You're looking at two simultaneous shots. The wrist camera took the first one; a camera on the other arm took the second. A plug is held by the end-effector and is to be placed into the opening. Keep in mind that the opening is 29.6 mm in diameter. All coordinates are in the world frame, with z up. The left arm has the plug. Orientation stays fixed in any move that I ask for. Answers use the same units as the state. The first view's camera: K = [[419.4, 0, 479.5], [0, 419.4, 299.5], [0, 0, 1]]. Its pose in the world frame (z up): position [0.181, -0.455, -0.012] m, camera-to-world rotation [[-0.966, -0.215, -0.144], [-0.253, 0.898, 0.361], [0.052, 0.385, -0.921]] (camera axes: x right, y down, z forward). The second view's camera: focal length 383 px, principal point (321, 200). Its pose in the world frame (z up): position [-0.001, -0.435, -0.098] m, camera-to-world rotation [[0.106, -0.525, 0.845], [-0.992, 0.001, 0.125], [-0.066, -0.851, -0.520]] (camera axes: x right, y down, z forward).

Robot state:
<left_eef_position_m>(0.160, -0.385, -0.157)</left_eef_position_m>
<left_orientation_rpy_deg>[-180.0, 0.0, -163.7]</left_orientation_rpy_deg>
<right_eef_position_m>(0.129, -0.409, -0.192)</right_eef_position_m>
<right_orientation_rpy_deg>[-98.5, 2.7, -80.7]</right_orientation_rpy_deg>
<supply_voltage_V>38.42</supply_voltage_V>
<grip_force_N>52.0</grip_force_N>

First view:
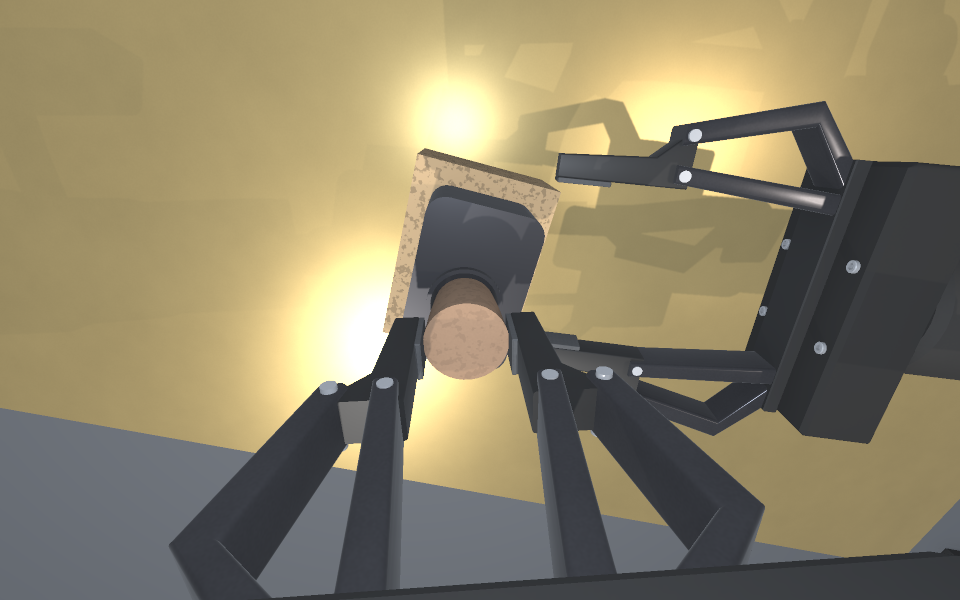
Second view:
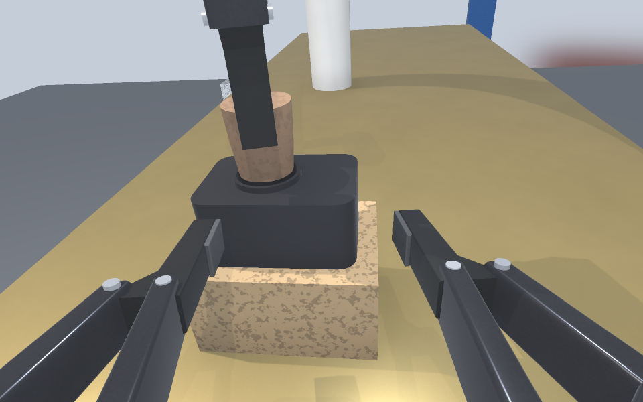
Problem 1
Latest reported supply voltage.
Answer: 38.42 V
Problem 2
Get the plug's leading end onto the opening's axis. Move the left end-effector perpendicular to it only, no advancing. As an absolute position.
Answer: (0.160, -0.385, -0.157)
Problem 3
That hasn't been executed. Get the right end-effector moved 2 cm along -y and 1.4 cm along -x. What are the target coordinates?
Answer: (0.115, -0.429, -0.192)
